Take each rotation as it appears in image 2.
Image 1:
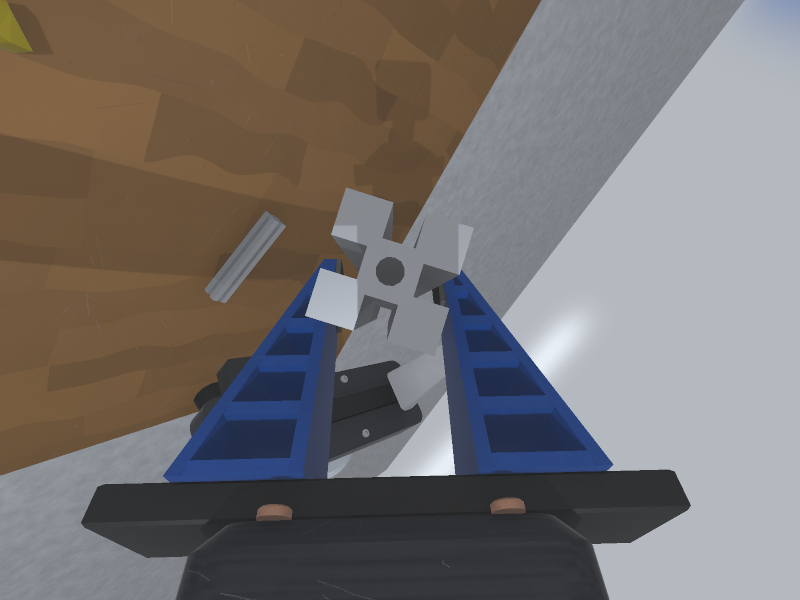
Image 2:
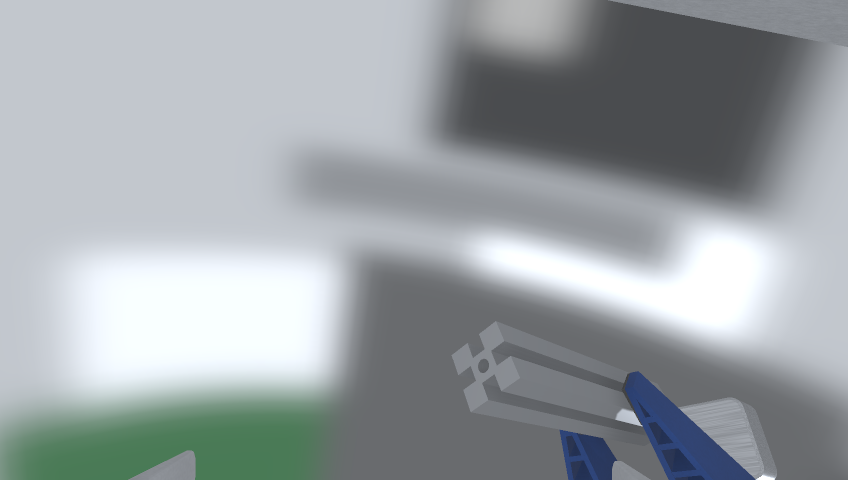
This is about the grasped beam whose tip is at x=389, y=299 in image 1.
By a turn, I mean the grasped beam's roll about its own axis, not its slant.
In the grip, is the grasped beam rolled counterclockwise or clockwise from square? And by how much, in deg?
18° counterclockwise

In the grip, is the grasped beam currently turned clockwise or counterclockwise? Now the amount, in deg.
18° counterclockwise
